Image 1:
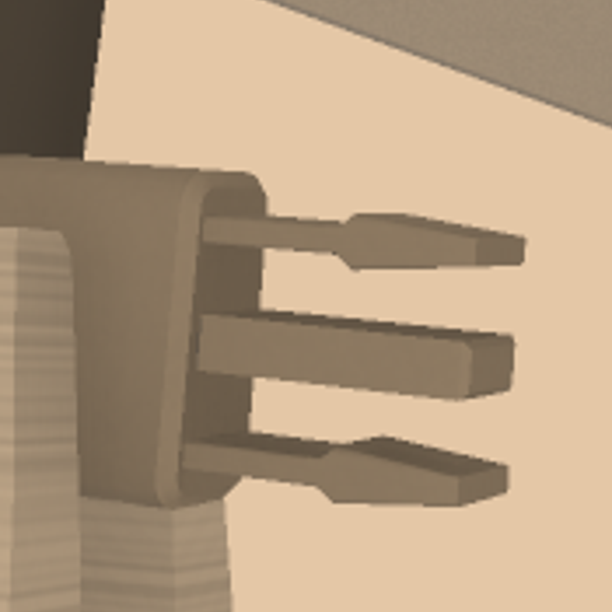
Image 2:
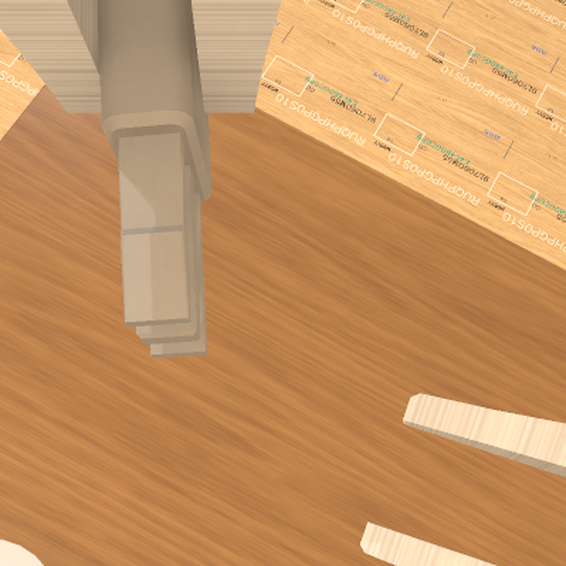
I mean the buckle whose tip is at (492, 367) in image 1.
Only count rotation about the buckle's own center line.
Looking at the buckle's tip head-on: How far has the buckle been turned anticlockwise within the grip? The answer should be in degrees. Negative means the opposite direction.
+5

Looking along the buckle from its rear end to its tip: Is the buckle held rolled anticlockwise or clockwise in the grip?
Clockwise

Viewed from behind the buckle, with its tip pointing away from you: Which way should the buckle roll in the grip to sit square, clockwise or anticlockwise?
Anticlockwise

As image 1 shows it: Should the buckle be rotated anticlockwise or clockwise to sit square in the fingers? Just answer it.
Clockwise
